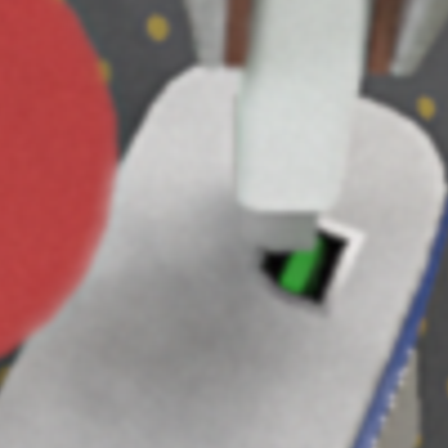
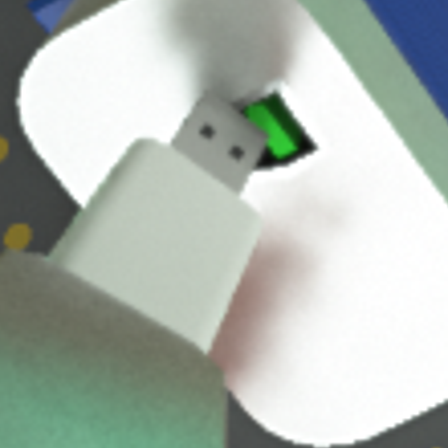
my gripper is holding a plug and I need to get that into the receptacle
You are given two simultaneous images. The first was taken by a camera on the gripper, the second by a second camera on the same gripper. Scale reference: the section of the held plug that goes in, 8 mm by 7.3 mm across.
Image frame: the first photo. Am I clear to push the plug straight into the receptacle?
Not yet. Tilt the plug's rear end 6.6 deg closer to the camera, pivoting on its tip. Turn it 22.6 deg clockwise, as seen from its rear end. Shift the plug 3 mm right and 4 mm closer to the camera. Then push it straight in.

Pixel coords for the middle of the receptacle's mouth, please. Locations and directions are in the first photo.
(302, 258)

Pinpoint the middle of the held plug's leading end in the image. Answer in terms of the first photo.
(277, 218)

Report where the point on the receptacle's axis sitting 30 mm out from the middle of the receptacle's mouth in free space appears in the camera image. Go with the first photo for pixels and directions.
(323, 110)

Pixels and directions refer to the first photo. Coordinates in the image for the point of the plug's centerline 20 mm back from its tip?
(292, 101)

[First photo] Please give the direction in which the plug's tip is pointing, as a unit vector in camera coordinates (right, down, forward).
[-0.05, 0.63, 0.77]

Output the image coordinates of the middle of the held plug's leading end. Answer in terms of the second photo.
(219, 136)

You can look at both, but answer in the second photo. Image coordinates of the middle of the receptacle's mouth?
(269, 135)

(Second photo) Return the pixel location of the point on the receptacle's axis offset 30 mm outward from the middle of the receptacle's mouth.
(196, 373)

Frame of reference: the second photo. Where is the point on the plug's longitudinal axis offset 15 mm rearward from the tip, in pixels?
(167, 227)

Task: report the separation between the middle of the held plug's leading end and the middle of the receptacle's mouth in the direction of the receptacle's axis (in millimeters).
1

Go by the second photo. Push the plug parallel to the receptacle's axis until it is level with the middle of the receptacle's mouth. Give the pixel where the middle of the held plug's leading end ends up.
(220, 132)

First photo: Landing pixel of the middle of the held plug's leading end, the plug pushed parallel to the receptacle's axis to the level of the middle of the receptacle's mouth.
(277, 221)

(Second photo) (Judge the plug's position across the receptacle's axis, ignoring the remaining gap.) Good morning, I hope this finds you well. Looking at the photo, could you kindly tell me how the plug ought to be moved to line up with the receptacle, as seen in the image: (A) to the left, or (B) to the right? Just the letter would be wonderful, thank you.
B
